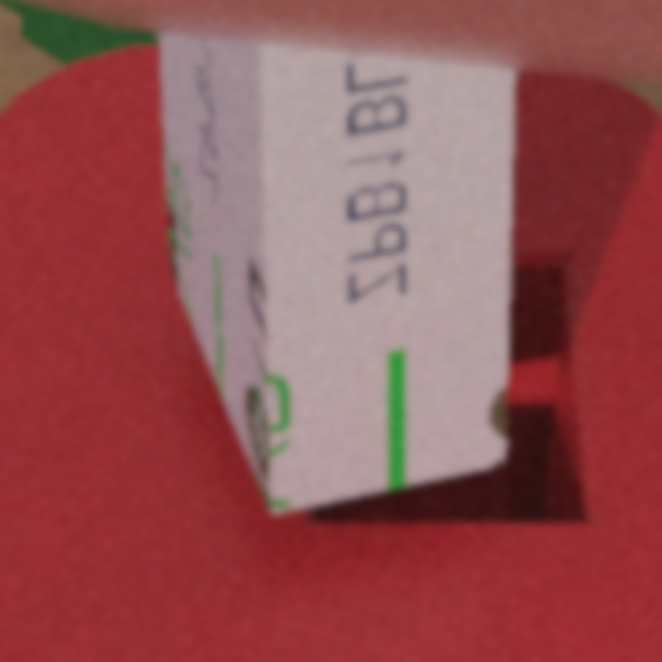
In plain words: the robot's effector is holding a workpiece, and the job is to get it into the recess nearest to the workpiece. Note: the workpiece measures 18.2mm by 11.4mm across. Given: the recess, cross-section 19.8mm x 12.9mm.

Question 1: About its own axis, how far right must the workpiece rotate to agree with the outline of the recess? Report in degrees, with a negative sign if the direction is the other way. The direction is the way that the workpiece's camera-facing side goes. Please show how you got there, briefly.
Across its leading end, its midline runs from [231, 394] to [434, 353]
Matched to the recess, that would run from [227, 375] to [439, 371]
So it's rolled about 15° right
Final answer: -15

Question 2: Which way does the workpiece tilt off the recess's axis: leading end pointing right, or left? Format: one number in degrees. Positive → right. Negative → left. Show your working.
Leading end at [334, 373]
10 mm back along its center line: [332, 216]
If it were straight, that would be at [339, 211]
The difference has a component of 7.1 px left
At about 21.49 px/mm, that's 7.1 / 21.49 = 0.3 mm
Its rear end leans asin(0.3 / 10) = 2° that way, so its leading end points right
Final answer: 2

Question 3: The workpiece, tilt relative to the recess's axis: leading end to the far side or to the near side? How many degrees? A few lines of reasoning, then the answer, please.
If it were straight, the workpiece would be seen about 50° from end-on
It's seen about 48° from end-on
Its rear end leans 50 - 48 = 2° to the near side, so its leading end points to the far side
Final answer: 2° to the far side

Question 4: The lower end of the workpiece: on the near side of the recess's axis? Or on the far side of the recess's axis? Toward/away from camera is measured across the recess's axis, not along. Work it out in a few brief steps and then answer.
Leading end at [334, 373], recess at [445, 381]
Gap along the axis ≈ 2.6 mm
Pushed straight in, it lands at [332, 414]
Its miss has a component of 37.3 px to the near side
Scale that way ≈ 13.21 px/mm
Offset = 37.3 / 13.21 = 2.8 mm
Final answer: near side
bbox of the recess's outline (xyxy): [310, 255, 588, 516]
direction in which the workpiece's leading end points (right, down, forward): [-0.09, 0.76, 0.65]
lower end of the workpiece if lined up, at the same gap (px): [447, 341]
